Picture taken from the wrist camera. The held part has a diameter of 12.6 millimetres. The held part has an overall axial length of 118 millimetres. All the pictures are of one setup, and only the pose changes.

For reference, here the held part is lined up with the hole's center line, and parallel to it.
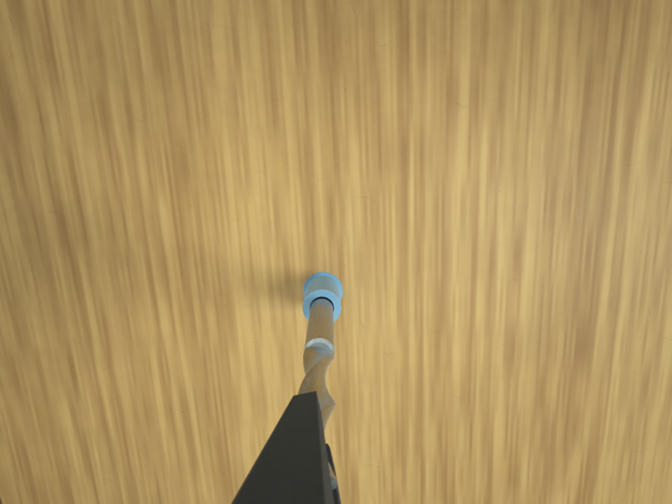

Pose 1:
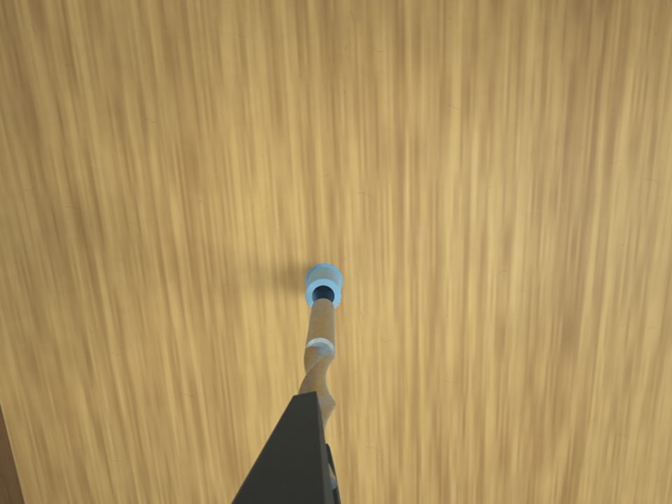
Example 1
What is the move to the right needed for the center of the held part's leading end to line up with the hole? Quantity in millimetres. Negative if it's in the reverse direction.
-0.3

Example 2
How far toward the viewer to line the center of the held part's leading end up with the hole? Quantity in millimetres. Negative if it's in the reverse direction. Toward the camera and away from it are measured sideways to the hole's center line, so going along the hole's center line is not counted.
1.7
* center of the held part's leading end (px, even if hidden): (323, 308)
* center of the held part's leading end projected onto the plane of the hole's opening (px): (323, 299)

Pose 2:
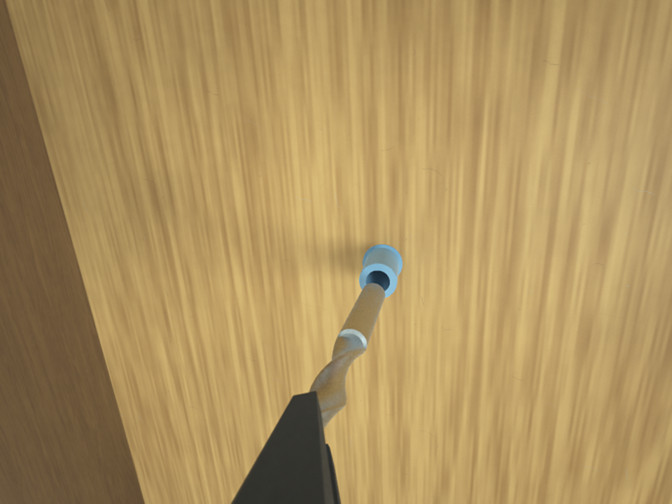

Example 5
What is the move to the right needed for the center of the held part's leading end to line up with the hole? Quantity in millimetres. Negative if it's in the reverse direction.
0.6

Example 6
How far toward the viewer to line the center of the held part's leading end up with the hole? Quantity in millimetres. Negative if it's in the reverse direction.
2.2
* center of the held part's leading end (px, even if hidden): (373, 293)
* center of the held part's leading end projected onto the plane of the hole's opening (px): (375, 285)

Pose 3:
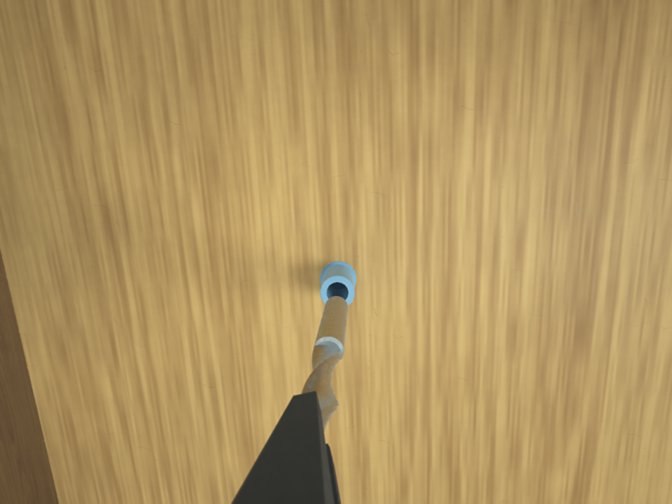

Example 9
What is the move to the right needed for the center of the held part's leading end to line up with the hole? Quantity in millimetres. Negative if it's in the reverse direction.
0.0

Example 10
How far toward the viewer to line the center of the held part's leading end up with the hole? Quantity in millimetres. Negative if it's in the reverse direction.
0.0
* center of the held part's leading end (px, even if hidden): (336, 306)
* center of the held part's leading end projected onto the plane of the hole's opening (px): (337, 292)

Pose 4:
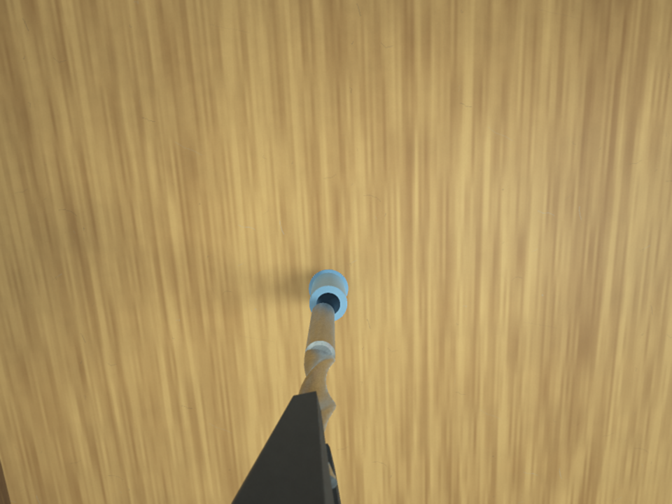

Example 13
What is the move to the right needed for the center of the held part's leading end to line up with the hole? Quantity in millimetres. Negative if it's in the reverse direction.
2.7

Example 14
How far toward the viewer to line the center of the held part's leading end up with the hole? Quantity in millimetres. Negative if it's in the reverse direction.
3.7
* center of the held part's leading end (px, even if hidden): (323, 313)
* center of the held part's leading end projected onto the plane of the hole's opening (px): (323, 310)

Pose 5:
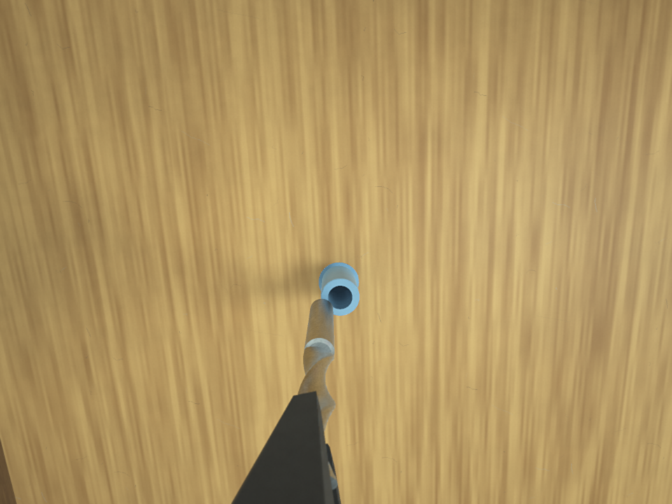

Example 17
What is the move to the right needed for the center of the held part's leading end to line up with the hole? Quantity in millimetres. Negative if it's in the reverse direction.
10.2

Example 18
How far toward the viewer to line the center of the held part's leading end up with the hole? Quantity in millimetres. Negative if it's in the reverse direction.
6.2
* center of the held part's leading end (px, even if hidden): (321, 308)
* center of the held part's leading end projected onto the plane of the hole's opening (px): (321, 308)

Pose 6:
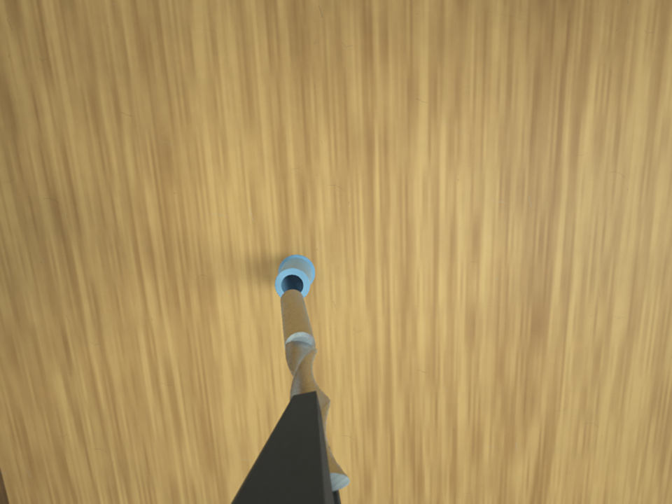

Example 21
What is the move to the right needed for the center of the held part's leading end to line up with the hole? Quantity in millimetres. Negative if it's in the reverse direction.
-2.4

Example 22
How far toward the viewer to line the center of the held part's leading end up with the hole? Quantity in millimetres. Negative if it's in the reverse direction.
0.1
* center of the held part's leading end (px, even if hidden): (292, 299)
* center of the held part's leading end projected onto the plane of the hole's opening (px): (296, 286)

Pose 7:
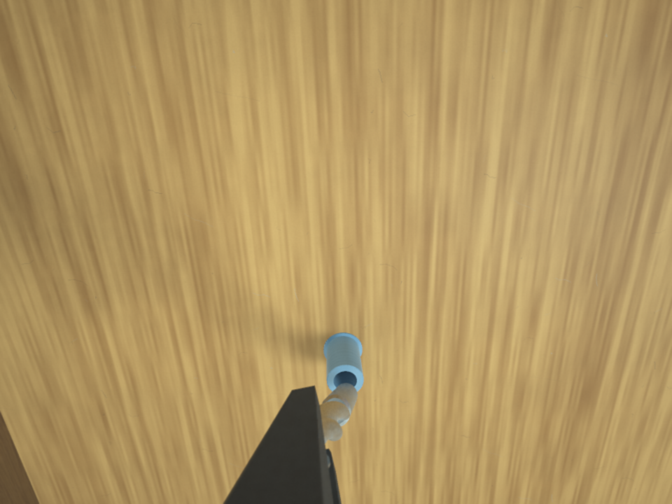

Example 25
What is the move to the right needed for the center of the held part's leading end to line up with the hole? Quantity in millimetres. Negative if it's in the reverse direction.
0.1

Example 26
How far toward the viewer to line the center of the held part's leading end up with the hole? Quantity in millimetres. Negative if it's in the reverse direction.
0.4
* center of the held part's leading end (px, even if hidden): (346, 394)
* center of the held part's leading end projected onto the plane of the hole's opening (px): (345, 381)
